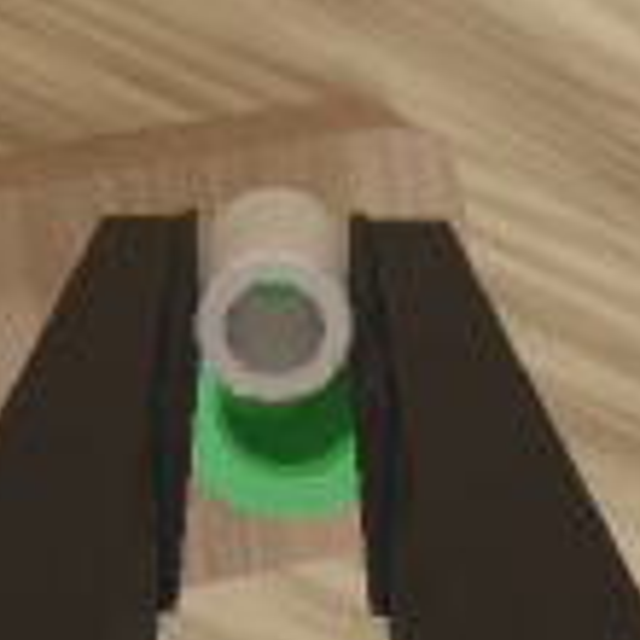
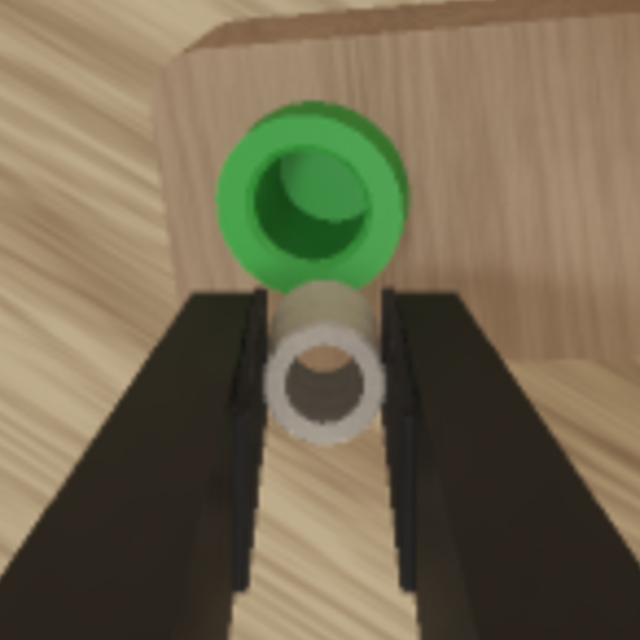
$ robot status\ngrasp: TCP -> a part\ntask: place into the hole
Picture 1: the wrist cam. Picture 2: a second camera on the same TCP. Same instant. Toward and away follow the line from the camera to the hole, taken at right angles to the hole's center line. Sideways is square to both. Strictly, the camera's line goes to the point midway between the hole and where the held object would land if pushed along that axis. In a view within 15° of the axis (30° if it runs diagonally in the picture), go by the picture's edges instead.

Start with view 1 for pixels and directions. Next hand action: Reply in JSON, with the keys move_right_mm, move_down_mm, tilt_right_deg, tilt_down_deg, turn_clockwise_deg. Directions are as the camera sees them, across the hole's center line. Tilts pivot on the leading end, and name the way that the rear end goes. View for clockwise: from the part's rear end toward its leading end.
{"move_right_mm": 2.5, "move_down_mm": 14.0, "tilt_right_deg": 11, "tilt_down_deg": -7, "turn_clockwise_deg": 0}
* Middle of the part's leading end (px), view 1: [273, 256]
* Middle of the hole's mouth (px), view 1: [294, 398]
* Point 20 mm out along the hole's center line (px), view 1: [346, 480]
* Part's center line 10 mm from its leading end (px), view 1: [273, 301]
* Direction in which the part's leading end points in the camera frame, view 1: [0.02, -0.20, 0.98]
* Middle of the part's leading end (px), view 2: [324, 335]
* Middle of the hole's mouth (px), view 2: [307, 208]
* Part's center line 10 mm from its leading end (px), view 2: [324, 365]
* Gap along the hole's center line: 2.8 mm
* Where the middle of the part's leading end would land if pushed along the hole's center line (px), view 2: [329, 325]
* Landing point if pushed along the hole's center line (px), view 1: [267, 248]
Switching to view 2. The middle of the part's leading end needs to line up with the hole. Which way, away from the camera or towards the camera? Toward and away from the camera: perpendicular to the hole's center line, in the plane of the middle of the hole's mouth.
Towards
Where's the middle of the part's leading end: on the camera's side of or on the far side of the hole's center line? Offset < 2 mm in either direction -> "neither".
Far side
